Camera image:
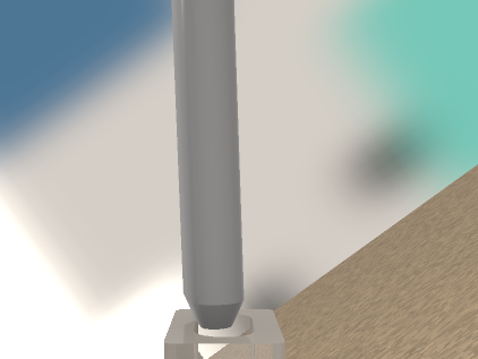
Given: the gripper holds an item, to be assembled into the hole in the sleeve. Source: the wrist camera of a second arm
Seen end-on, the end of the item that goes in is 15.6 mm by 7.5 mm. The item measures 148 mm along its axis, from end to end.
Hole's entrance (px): (224, 324)
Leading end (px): (213, 322)
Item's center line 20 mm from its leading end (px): (208, 186)
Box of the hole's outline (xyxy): [194, 313, 254, 336]
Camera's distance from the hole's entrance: 9.9 cm
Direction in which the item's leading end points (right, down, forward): [0.04, 1.00, 0.08]

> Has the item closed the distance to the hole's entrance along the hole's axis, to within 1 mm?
Yes
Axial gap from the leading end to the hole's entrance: 0.2 mm
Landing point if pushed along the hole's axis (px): (213, 324)

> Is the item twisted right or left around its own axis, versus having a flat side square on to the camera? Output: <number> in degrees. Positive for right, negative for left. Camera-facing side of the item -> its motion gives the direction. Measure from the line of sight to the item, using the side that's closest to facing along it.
9.7

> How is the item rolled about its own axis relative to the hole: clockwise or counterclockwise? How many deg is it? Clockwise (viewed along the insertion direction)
11.1° counterclockwise

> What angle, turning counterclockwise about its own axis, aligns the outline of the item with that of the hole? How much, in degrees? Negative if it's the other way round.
-11.1

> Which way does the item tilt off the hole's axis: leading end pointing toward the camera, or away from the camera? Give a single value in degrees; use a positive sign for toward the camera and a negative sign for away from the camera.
0.0

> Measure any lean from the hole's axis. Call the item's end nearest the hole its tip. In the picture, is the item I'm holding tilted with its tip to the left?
No

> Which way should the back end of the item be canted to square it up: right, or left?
It should be canted right.

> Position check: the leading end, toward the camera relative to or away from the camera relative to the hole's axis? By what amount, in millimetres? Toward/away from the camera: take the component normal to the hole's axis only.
0.2 mm away

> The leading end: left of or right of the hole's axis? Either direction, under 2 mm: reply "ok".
ok

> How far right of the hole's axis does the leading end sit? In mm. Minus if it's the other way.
-1.6
